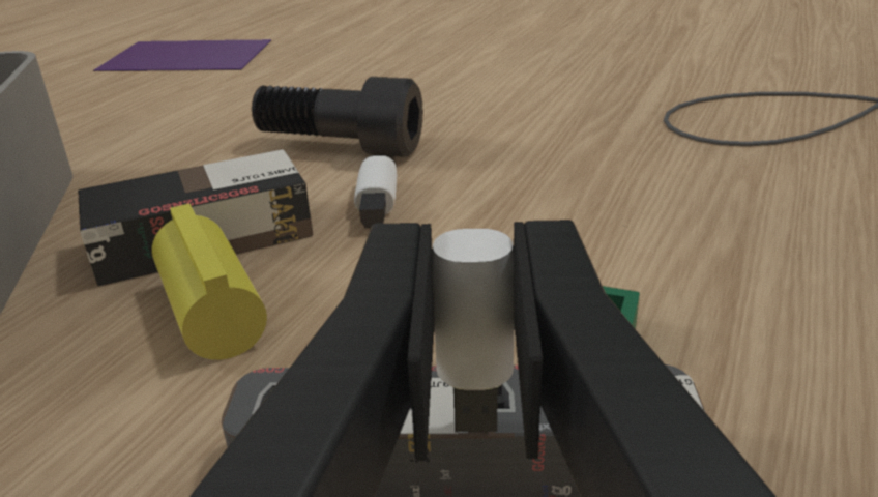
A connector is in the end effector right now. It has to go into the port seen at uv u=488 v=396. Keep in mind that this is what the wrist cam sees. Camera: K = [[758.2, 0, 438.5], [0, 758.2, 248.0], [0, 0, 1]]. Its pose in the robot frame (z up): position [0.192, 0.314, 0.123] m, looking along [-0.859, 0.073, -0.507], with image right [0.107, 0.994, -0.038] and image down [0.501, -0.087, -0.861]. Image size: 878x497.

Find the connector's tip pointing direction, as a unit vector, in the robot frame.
[0.00, 0.00, -1.00]
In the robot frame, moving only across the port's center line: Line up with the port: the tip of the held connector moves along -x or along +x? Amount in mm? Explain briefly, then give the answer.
Move right ≈ 2.6 mm, along [0.15, 0.99, 0.00]
Move farther from the camera ≈ 10.2 mm, along [-0.99, 0.15, 0.00]
x: 2.6 × 0.15 + 10.2 × -0.99 = -9.7 mm
=> -x, 9.7 mm
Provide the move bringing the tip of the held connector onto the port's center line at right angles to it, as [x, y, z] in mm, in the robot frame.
[-9.7, 4.1, 0.0]
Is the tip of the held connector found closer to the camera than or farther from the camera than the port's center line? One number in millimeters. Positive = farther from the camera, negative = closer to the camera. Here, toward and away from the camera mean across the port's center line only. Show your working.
Tip at (475, 419), port at (488, 396)
Gap along the axis ≈ 3.2 mm
Pushed straight in, it lands at (476, 431)
Its miss has a component of 35.5 px closer to the camera
Scale that way ≈ 3.49 px/mm
Offset = 35.5 / 3.49 = 10.2 mm
=> -10.2
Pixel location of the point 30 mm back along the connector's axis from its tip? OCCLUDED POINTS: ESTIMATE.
(473, 288)
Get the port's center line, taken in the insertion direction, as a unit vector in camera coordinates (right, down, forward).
[0.04, 0.86, 0.51]
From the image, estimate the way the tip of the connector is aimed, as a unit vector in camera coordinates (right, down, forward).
[0.04, 0.86, 0.51]
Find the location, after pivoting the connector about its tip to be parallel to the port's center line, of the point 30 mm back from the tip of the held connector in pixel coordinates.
(473, 288)
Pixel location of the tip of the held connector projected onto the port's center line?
(488, 383)
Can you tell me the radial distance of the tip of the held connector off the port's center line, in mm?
10.5 mm
